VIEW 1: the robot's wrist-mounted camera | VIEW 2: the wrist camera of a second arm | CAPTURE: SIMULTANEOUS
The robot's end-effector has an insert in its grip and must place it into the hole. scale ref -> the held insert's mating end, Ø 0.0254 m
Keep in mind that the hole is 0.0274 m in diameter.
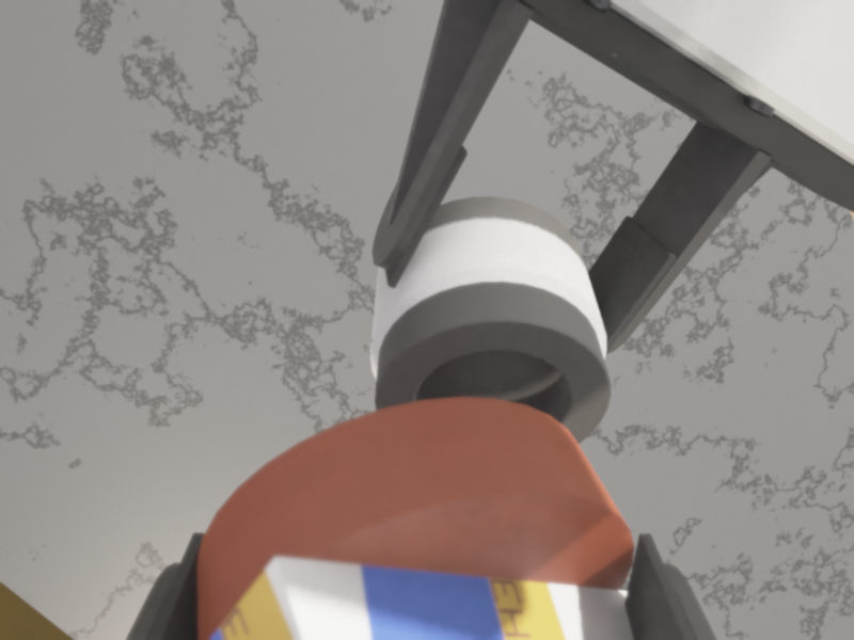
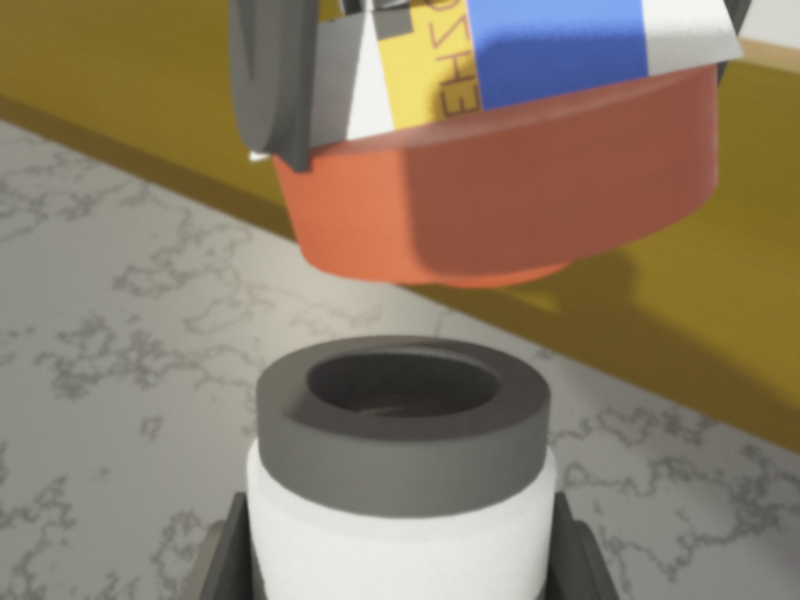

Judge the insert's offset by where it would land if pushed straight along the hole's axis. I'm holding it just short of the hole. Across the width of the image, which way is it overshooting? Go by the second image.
To the right.
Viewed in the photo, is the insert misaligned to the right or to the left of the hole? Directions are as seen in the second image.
Right
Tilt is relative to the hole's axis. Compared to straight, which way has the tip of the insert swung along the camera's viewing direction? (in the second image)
Away from the camera
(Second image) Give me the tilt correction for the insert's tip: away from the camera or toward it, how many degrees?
Toward the camera, 11°
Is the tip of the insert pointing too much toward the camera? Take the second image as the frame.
No
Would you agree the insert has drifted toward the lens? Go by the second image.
No
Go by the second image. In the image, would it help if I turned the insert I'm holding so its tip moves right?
No
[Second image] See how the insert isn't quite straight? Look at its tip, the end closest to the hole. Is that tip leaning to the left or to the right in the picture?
Right
